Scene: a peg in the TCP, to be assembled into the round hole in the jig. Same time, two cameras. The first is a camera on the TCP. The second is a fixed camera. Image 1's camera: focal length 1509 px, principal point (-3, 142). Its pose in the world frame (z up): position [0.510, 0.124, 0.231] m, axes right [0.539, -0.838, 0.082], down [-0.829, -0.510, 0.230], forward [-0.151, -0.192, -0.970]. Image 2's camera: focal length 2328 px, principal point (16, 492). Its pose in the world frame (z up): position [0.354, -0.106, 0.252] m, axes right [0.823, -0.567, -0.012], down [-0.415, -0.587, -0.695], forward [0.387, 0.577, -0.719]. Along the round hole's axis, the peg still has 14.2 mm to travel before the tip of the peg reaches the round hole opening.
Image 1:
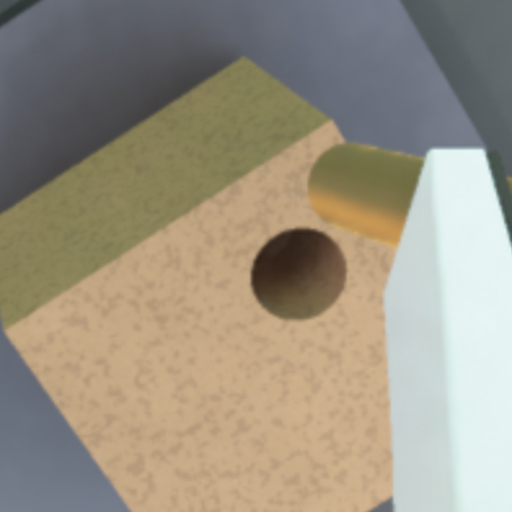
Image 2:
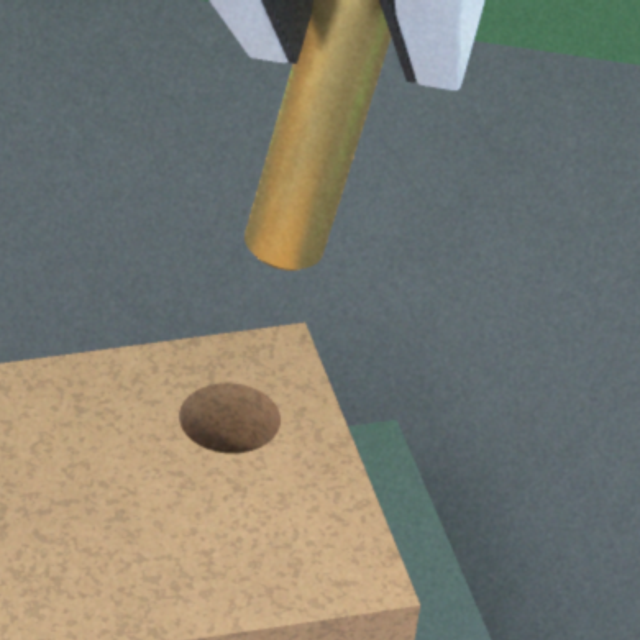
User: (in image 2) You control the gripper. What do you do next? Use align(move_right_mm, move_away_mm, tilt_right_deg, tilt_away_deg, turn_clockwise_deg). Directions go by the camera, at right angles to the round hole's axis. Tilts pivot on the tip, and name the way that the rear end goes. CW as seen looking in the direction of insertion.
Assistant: align(-4.6, -14.9, -10, -5, 0)
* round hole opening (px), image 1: (298, 274)
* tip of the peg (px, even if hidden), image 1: (343, 184)
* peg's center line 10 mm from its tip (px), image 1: (384, 195)
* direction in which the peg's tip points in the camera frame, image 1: [-0.22, -0.10, 0.97]
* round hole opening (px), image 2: (229, 417)
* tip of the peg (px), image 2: (281, 251)
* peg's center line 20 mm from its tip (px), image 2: (323, 112)
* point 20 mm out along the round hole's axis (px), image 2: (239, 292)
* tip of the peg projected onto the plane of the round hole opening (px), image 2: (273, 338)
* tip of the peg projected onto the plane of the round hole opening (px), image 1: (308, 154)

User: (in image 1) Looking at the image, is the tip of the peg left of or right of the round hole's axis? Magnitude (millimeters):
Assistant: 0.4 mm right

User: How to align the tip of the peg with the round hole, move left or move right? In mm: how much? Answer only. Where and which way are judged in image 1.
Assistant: 0.4 mm left

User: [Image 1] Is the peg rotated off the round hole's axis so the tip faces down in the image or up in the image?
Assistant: down

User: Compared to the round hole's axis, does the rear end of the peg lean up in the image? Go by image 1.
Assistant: yes
